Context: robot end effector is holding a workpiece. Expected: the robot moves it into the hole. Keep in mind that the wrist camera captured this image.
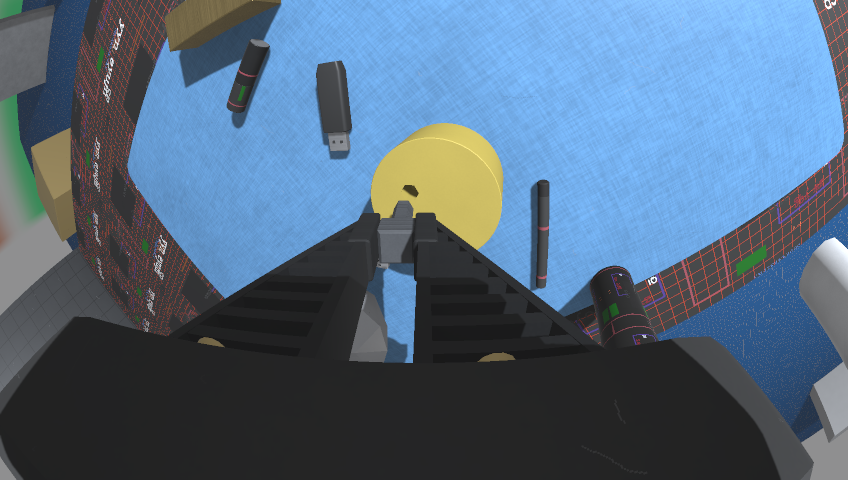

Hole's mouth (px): (409, 192)
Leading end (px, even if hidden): (403, 208)
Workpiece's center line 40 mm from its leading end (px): (397, 244)
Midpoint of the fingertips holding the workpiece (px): (398, 230)
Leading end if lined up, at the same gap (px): (402, 202)

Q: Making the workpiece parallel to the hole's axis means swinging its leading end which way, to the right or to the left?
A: Right

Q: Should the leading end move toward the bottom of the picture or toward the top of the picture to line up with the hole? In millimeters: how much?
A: Up, 2.8 mm

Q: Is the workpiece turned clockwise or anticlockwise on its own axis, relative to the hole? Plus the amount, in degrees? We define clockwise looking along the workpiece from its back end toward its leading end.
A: 0°

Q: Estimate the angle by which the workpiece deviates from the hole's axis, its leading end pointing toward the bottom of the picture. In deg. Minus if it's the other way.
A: +8

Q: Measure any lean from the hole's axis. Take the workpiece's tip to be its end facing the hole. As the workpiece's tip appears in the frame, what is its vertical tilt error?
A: Tip tilted down
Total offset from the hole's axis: 2.8 mm
